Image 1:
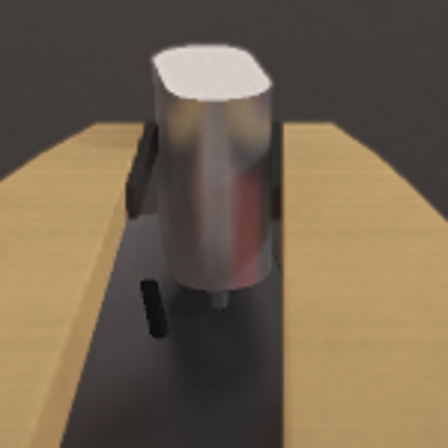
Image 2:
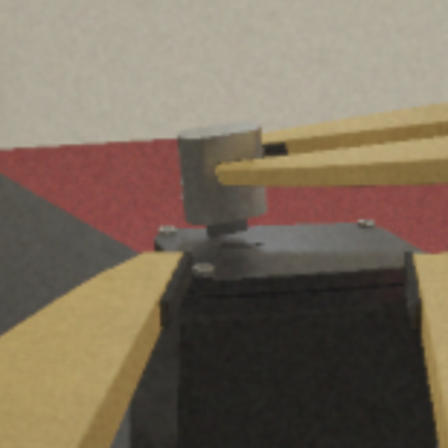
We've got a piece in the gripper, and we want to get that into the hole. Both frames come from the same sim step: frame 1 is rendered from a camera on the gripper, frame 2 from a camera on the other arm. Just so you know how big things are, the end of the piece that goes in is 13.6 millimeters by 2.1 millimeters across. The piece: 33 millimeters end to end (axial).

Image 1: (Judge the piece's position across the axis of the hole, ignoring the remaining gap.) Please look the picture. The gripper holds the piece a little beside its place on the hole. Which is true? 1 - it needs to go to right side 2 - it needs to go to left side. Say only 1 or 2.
2
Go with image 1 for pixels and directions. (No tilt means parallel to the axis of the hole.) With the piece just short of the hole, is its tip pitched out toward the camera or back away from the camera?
Out toward the camera
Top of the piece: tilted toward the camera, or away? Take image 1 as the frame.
Away
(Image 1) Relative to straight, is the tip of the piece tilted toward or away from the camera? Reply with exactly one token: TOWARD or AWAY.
TOWARD
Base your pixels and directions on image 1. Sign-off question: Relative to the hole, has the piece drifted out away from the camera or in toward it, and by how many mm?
Out away from the camera, 3 mm
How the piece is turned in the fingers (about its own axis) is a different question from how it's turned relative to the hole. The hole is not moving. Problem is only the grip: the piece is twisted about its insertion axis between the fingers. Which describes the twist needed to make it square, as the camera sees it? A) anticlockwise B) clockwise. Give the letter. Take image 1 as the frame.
B
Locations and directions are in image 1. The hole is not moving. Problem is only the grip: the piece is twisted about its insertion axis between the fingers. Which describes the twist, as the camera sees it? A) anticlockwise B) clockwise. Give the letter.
A
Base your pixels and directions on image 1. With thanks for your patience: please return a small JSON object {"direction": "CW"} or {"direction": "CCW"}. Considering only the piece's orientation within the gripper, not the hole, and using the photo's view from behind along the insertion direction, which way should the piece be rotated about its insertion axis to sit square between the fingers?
{"direction": "CW"}
